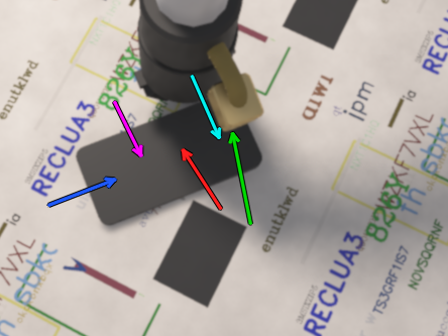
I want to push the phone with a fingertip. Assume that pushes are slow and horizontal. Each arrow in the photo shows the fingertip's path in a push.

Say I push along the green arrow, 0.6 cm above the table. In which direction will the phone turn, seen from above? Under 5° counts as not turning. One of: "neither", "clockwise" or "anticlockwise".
anticlockwise
